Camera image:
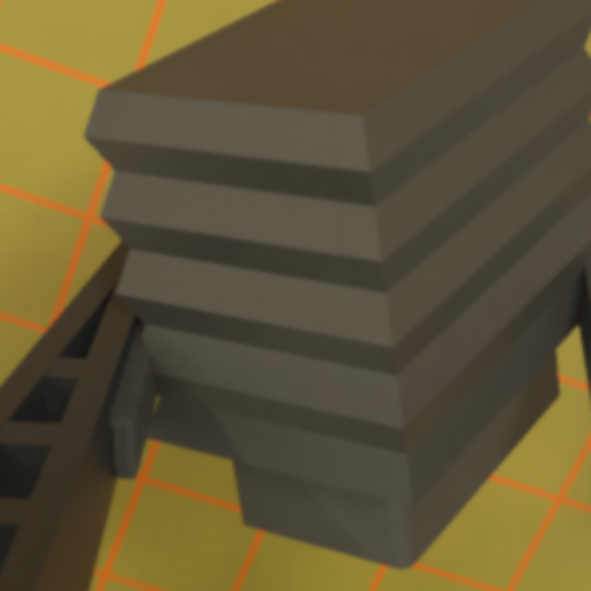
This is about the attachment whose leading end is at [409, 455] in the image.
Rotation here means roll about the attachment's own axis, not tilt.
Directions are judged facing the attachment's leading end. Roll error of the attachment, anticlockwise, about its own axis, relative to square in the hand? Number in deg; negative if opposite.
30

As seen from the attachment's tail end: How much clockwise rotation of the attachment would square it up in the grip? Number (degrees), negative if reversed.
-30

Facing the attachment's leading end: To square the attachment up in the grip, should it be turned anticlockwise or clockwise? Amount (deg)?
clockwise, 30°
